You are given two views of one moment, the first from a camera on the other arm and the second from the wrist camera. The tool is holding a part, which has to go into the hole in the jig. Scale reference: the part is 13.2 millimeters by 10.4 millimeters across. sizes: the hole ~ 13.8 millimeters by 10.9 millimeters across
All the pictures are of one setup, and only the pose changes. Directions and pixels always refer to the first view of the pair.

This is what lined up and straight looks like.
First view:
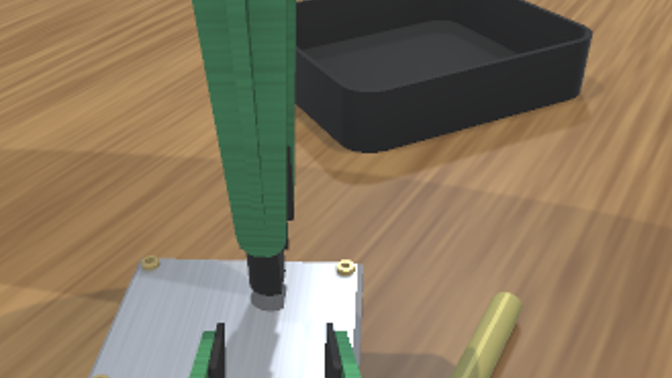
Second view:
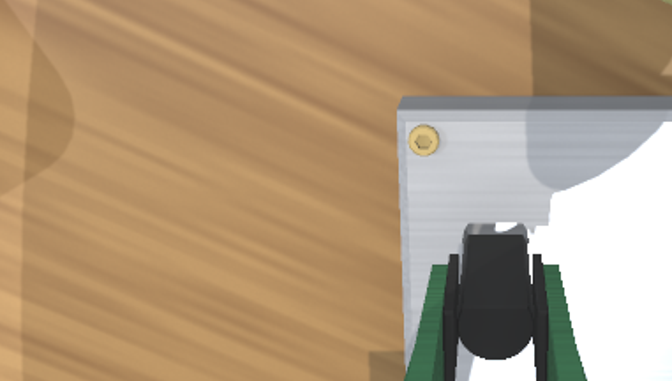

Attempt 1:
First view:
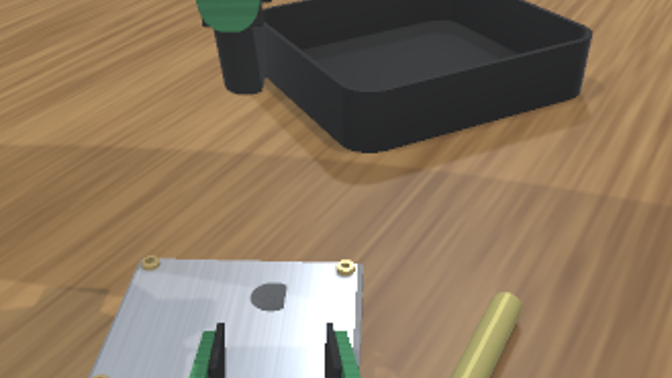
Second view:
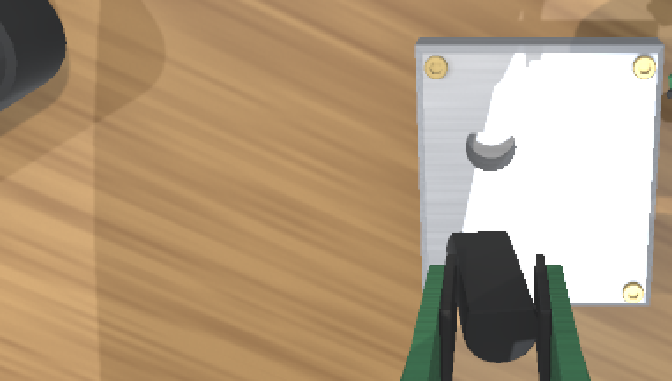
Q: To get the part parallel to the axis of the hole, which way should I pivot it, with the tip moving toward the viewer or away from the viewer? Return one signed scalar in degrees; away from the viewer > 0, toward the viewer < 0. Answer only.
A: -7.0
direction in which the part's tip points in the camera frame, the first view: [0.13, 0.70, 0.71]

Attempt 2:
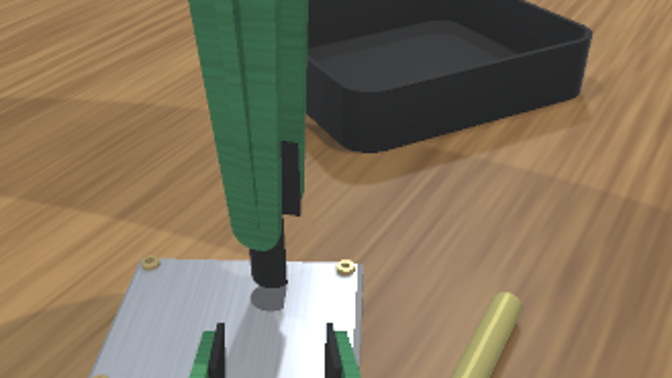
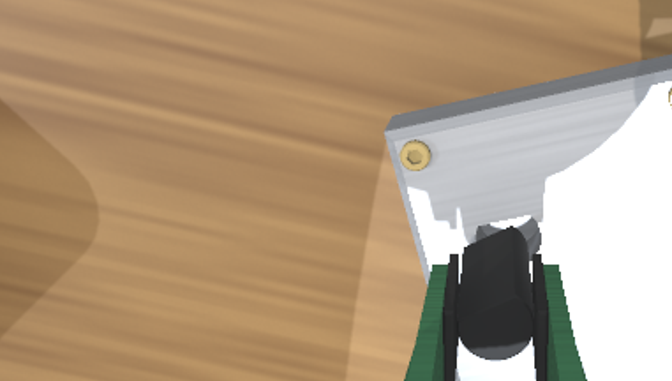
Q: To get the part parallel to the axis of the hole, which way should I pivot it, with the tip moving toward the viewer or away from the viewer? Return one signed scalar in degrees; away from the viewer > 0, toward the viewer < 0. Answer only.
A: -2.0
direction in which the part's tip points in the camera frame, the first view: [0.06, 0.76, 0.64]

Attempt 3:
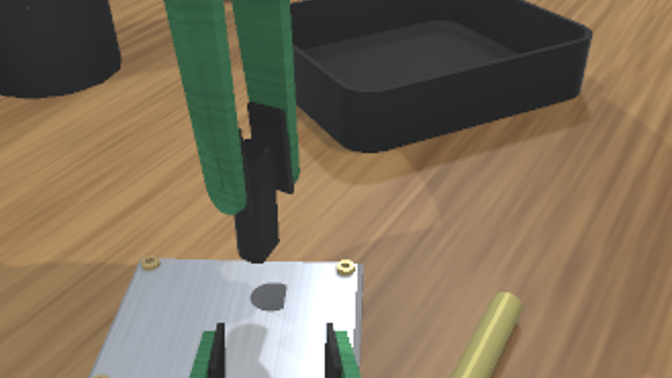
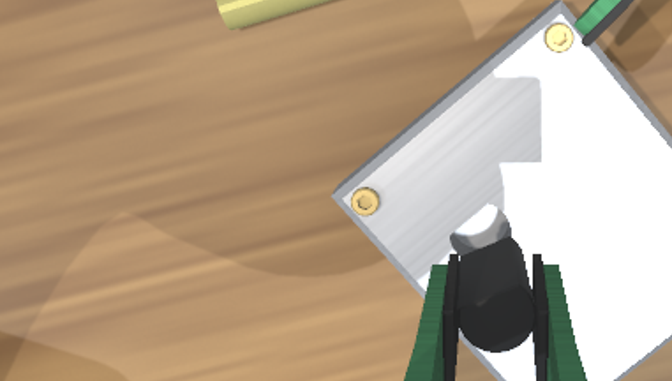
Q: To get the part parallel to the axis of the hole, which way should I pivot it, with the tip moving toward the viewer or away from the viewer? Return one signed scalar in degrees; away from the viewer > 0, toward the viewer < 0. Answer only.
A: -0.1
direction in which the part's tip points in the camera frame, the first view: [0.05, 0.78, 0.62]

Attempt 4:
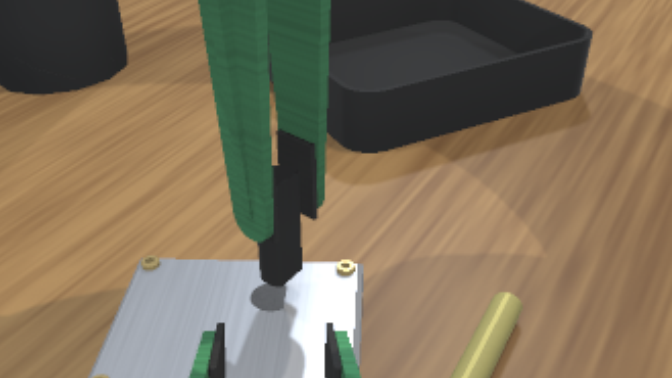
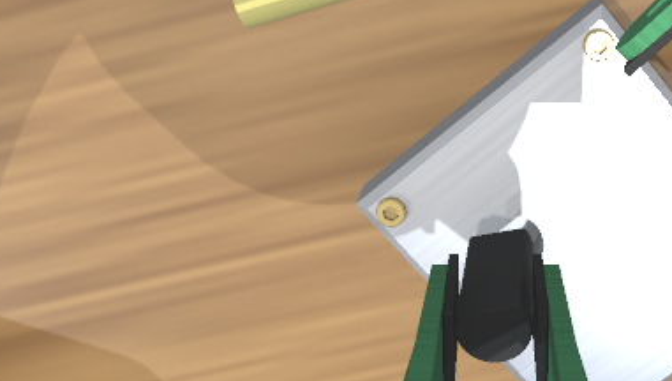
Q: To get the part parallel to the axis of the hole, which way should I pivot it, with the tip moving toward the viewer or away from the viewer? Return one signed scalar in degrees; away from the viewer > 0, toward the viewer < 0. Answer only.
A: 3.1
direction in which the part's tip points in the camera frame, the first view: [0.05, 0.82, 0.57]

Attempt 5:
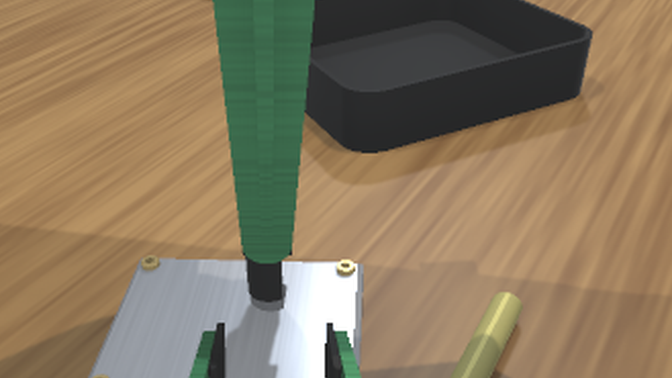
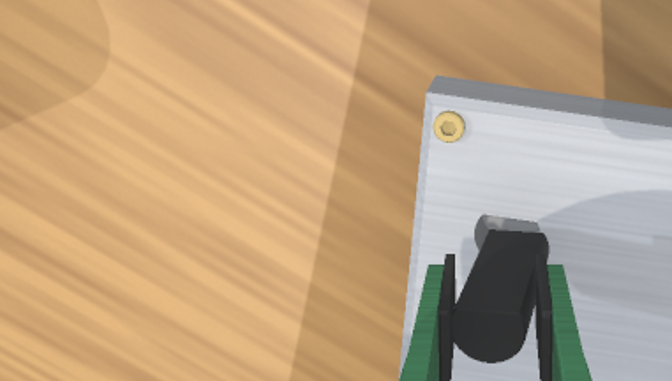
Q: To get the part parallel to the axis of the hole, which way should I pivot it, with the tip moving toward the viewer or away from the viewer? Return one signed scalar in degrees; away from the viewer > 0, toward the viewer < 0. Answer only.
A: 4.5
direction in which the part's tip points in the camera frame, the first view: [0.05, 0.83, 0.55]
